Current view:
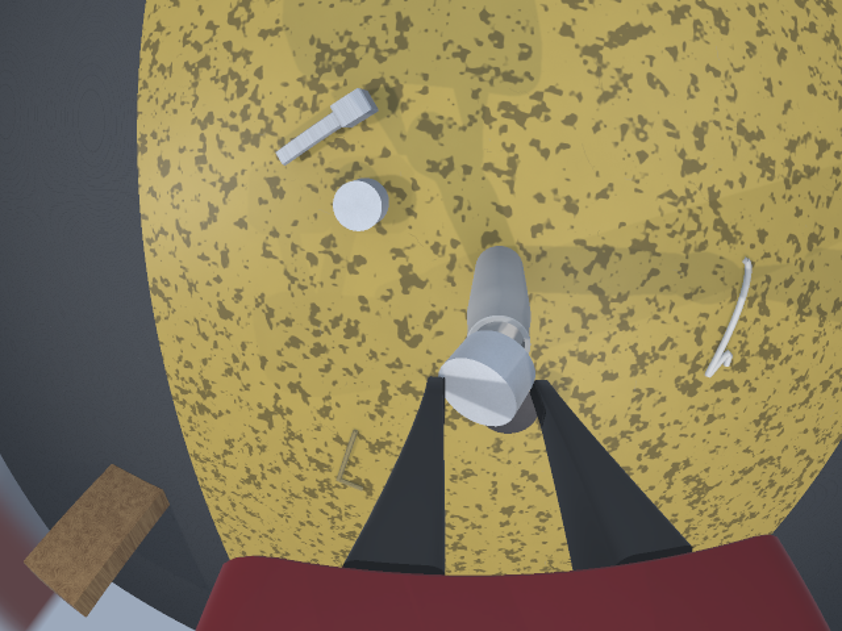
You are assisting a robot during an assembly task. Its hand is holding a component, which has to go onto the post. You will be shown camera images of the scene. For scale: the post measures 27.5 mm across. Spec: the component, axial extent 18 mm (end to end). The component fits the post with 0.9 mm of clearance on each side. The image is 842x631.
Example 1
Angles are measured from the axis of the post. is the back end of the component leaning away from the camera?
yes
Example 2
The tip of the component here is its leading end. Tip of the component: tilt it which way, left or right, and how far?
24.4° to the left
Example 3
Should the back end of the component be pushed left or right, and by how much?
Right, 24.4°
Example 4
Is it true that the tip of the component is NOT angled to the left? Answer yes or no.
yes
